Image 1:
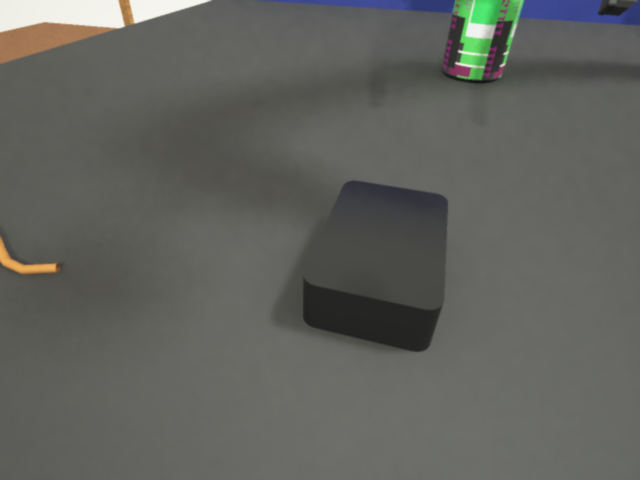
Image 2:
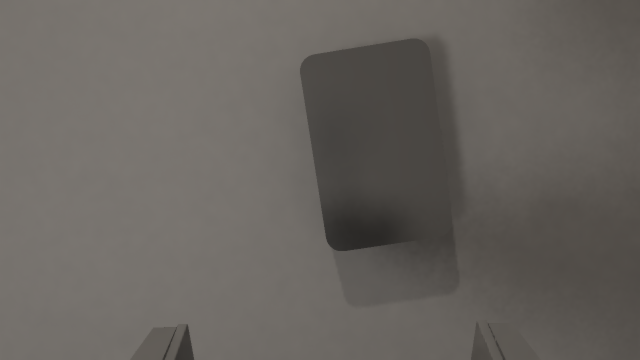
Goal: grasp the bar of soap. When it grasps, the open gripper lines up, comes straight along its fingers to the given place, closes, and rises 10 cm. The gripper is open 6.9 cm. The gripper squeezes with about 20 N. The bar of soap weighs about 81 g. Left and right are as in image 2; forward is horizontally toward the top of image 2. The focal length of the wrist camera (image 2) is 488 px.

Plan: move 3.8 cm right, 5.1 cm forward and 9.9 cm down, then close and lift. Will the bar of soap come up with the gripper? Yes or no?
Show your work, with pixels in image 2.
Open fingertips: [338, 134] and [497, 130]
Their height above the table: 0.9 cm
Way in: a finger hits the bar of soap at [338, 163].
Answer: No
